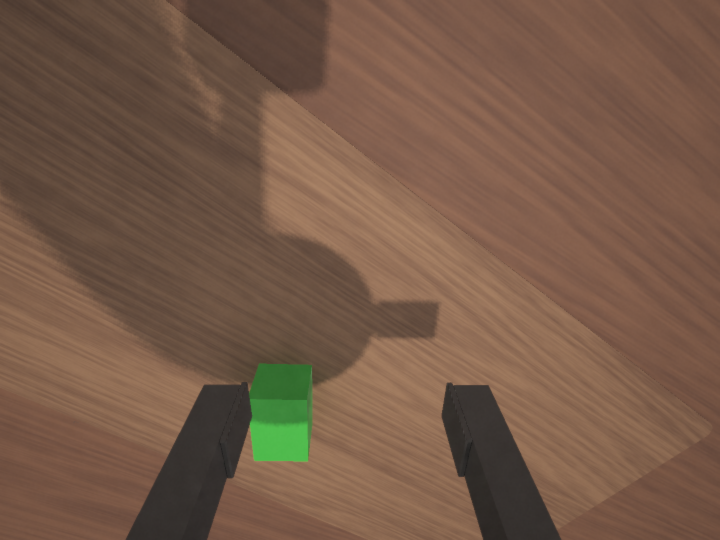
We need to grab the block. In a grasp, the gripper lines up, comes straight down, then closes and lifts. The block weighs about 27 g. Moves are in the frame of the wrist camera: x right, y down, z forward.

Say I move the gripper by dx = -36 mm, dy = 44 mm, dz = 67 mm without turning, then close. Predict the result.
It's held firmly, and lifts cleanly.

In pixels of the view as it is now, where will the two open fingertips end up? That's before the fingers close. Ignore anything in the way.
[222, 436] and [352, 435]

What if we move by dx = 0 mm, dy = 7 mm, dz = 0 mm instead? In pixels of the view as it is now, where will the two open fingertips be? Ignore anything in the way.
[250, 417] and [443, 417]

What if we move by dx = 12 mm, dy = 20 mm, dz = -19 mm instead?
[268, 484] and [492, 482]

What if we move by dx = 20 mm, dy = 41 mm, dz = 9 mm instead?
[307, 495] and [488, 494]

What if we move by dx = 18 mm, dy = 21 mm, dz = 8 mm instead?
[301, 446] and [483, 446]

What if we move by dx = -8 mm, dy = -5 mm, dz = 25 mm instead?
[248, 367] and [412, 367]

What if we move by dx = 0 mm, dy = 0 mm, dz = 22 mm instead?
[265, 380] and [431, 380]

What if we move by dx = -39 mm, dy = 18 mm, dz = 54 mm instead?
[207, 396] and [346, 396]
